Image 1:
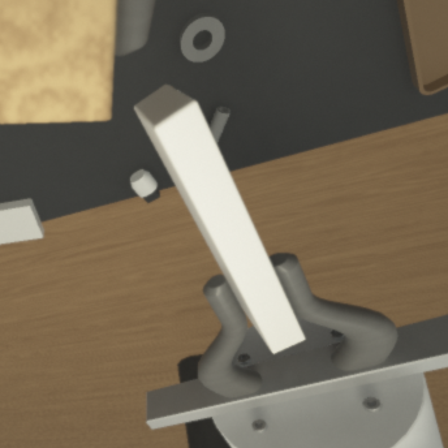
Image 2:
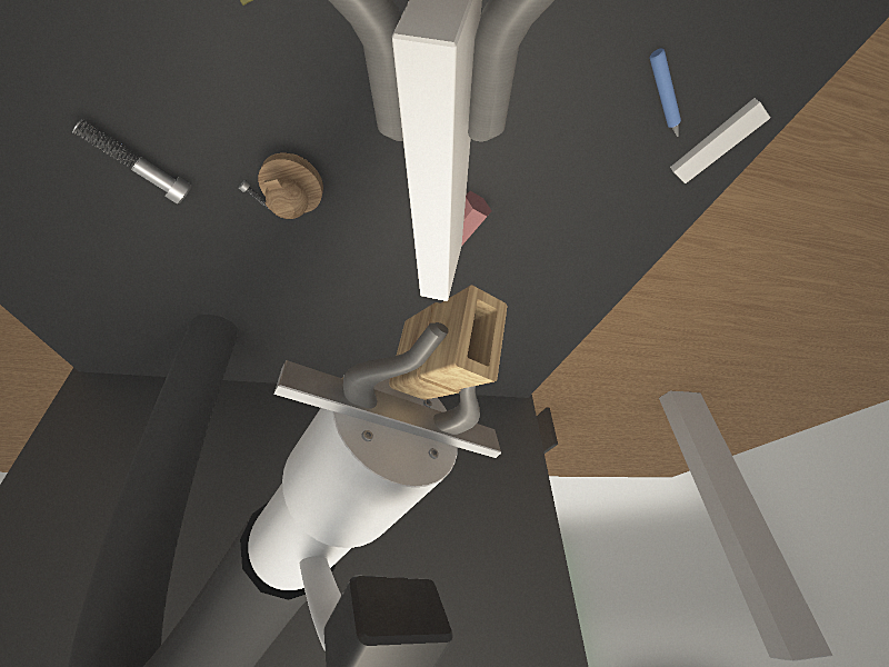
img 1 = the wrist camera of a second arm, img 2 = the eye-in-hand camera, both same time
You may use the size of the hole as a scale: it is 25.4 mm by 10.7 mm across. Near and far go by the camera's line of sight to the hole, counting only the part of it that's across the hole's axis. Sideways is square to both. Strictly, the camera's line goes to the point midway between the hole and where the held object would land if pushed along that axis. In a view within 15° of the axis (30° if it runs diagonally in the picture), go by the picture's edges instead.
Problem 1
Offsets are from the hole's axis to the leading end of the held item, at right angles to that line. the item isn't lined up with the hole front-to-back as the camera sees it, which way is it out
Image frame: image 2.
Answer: forward, toward the camera
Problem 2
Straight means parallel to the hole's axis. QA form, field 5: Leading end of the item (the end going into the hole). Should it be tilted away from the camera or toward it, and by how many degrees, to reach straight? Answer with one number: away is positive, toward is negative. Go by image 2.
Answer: -24°
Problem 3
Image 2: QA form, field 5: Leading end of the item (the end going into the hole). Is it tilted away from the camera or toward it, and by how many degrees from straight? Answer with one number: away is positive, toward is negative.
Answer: 24°
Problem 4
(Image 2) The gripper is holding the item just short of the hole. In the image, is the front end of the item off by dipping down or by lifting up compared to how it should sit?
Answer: down
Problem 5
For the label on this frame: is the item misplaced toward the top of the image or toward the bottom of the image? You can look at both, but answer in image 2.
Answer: Top
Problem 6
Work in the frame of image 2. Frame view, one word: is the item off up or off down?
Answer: up
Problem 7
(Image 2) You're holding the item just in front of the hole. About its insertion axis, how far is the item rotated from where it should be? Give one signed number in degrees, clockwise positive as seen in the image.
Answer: +2°
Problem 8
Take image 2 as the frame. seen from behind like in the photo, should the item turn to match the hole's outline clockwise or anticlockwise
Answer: anticlockwise
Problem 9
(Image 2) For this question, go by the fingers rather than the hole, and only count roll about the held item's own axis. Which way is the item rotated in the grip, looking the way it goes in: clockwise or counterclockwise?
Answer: clockwise
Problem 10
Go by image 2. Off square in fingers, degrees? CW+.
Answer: +13°
